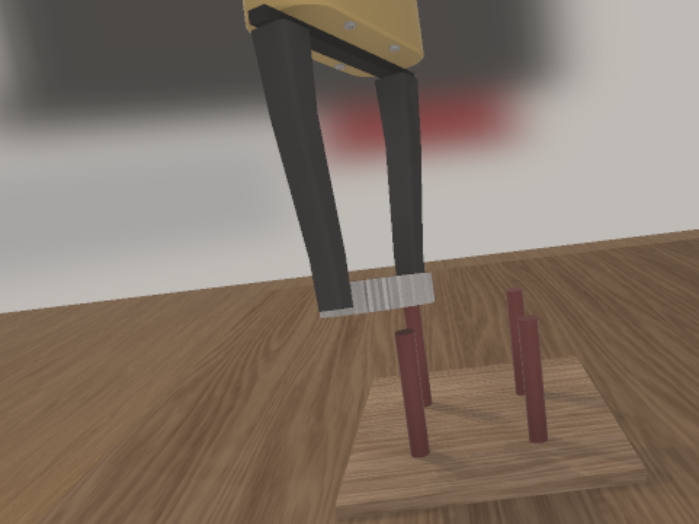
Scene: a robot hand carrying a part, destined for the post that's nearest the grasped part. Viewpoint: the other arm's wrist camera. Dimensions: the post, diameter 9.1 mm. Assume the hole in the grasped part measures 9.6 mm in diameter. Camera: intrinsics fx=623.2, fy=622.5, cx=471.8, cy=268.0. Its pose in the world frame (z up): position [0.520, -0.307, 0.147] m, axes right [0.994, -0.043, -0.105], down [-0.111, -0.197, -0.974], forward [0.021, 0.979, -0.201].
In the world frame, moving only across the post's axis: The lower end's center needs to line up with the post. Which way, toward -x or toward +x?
+x
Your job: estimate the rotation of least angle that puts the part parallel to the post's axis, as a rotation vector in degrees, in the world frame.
[13, 1, 0]
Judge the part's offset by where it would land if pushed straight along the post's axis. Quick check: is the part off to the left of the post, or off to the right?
It's off to the left.
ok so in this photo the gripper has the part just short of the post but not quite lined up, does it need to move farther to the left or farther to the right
farther to the right
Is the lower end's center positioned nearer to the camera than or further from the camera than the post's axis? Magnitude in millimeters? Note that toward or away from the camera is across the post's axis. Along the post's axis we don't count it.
Hard to tell from this view: probably between 1.0 mm nearer and 9.0 mm further. A closer look or another angle would help.
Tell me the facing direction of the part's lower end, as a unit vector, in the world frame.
[0.02, -0.22, -0.97]
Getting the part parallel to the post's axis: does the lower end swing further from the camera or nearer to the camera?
further
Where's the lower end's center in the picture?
[378, 309]
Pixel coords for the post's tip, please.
[404, 332]
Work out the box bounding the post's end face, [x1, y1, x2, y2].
[394, 328, 414, 335]
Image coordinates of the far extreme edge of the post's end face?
[403, 329]
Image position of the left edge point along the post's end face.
[394, 333]
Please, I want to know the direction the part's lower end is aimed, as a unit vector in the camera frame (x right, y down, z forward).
[0.13, 0.99, -0.02]
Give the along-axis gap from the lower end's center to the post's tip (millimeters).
11.4
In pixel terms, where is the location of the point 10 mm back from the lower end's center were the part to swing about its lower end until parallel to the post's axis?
[375, 288]
